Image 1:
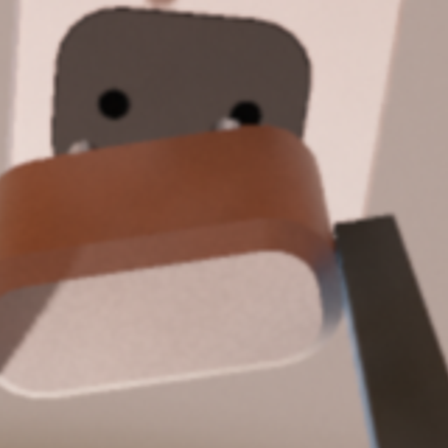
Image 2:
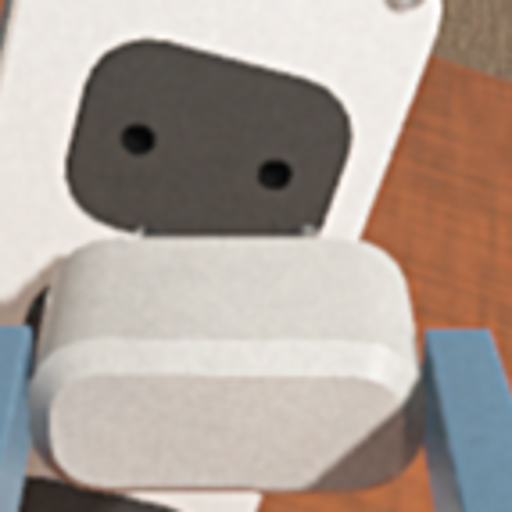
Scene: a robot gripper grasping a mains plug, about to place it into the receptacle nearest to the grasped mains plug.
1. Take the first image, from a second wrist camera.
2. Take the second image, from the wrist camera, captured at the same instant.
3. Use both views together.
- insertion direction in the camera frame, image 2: [0.03, -0.55, 0.83]
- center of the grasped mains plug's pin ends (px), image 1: (154, 143)
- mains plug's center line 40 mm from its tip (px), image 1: (153, 305)
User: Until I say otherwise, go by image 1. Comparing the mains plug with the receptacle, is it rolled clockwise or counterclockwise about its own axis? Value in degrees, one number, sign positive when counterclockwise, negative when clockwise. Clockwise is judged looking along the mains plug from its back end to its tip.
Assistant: 15
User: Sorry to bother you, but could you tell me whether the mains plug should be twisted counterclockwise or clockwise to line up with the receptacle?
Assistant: Clockwise
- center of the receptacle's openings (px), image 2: (207, 157)
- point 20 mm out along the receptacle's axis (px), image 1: (182, 168)
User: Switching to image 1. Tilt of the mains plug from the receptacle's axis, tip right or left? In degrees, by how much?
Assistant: 0°
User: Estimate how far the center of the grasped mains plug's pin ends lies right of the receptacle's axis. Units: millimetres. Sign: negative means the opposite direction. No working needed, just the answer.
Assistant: -3.5
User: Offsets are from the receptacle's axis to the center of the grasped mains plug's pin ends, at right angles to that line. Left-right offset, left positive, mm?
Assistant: 3.5 mm
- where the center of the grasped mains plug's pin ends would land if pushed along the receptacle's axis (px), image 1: (155, 96)
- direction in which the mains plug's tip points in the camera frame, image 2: [0.02, -0.52, 0.86]
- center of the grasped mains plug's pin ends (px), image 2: (228, 238)
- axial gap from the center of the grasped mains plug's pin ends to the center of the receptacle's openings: 17.0 mm
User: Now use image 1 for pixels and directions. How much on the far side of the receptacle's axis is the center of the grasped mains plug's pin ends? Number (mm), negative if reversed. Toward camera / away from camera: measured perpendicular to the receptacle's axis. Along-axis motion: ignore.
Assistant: -2.2
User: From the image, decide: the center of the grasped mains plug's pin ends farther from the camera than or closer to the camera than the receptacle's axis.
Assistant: closer
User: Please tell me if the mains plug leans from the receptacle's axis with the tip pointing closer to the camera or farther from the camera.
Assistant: closer
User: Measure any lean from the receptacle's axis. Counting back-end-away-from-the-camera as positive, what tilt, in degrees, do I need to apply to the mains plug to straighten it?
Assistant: -3 degrees
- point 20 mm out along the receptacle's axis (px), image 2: (202, 230)
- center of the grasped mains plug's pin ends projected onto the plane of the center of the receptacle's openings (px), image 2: (230, 175)
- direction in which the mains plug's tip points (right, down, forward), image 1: [0.02, -0.52, 0.86]
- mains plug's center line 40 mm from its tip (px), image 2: (226, 412)
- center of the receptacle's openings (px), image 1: (179, 110)
